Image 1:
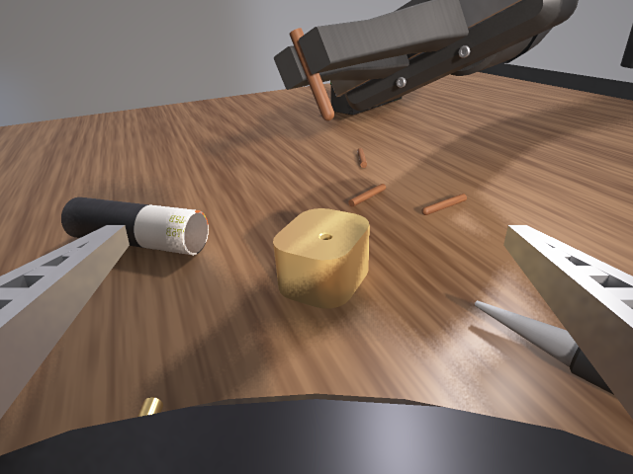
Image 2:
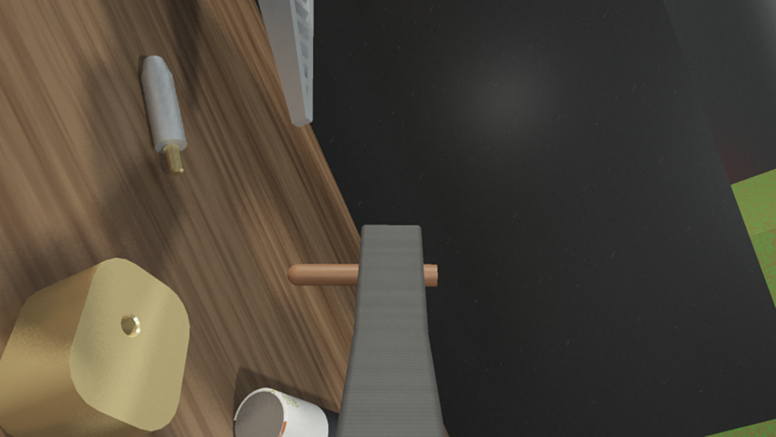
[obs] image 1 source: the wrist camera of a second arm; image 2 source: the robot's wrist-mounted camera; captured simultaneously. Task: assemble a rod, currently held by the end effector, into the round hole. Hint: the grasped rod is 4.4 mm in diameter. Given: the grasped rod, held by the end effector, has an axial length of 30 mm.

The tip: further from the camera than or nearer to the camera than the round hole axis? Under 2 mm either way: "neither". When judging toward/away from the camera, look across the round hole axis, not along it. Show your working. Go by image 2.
Image 2: tip at (287, 274), round hole at (130, 325)
Image 1: tip at (330, 120), round hole at (326, 236)
Let g be the gap along the axis, d the offset away from image 2's camera, and s the offset downward in image 2
s ≈ 2.5 mm
In image 2 it looks 30.1 mm out along the axis: 0.75 g + 0.66 d - 0.01 s = 30.1
In image 1 it looks 3.1 mm across the axis (right is positive): -0.96 d - 0.27 s = 3.1
Solving: g = 43.6 mm, d = -3.9 mm
Answer: Nearer
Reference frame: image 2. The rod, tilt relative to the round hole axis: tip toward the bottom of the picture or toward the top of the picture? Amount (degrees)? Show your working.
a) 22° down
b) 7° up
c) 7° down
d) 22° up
Tip at (287, 274)
30 mm back along its center line: (434, 275)
If it were straight, that would be at (421, 221)
The difference has a component of 57.4 px toward the bottom of the picture
At about 5.09 px/mm, that's 57.4 / 5.09 = 11.3 mm
Its tail end leans asin(11.3 / 30) = 22° that way, so its tip points toward the top of the picture
Answer: d
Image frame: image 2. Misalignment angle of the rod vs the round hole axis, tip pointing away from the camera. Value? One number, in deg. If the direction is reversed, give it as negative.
-15
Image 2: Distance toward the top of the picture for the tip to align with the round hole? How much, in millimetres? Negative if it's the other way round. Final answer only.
+2.5
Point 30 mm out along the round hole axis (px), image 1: (322, 162)
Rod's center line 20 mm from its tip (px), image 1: (307, 62)
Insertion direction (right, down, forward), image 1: [0.05, 0.86, 0.51]
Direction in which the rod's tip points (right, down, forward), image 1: [0.38, 0.90, 0.19]
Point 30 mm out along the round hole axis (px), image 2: (237, 282)
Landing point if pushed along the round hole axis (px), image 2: (122, 340)
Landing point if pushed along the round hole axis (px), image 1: (333, 231)
